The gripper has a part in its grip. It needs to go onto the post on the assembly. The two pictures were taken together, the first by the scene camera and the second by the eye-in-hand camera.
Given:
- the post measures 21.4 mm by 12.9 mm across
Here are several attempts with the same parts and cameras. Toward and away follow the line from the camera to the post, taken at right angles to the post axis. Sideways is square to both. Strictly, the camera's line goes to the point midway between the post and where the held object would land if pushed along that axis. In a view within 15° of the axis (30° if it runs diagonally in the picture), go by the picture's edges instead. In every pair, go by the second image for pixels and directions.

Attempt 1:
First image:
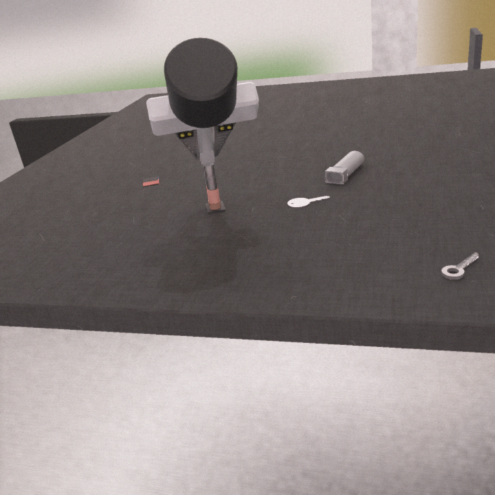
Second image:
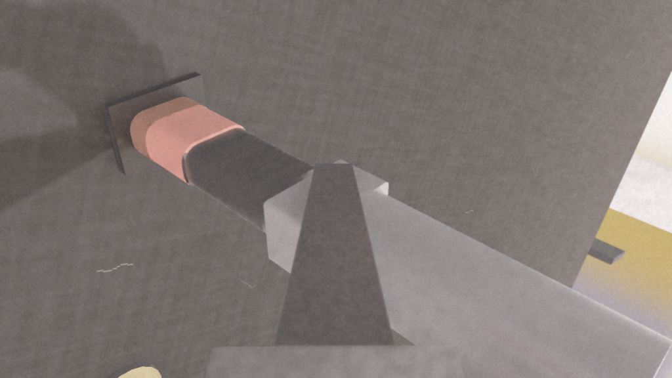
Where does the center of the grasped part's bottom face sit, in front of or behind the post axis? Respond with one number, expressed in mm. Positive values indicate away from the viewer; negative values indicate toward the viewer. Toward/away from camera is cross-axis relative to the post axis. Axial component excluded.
0
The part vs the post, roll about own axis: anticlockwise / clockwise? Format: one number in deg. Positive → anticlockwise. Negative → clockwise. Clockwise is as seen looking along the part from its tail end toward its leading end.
0
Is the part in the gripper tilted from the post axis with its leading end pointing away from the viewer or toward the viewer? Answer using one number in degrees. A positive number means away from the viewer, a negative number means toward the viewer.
0
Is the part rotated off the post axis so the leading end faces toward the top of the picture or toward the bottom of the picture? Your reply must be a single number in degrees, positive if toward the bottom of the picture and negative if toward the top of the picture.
0
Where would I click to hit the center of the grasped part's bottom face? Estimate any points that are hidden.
[305, 207]
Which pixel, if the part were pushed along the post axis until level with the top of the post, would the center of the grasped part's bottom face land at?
[294, 201]

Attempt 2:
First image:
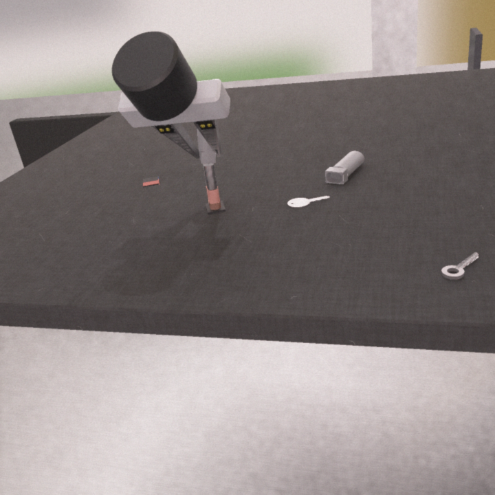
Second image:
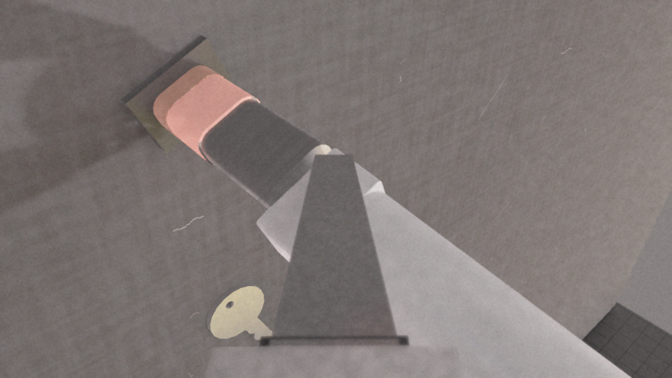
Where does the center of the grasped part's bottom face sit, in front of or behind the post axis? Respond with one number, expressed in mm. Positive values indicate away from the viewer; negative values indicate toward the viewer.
-1
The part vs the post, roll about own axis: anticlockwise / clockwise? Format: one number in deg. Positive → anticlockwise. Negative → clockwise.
2
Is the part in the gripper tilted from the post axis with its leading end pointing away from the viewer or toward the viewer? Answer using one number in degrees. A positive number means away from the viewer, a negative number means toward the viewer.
-6
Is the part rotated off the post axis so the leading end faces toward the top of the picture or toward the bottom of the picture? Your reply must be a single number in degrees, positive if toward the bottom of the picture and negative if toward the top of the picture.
-3
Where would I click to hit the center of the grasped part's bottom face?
[306, 200]
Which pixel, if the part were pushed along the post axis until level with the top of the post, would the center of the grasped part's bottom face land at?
[292, 190]
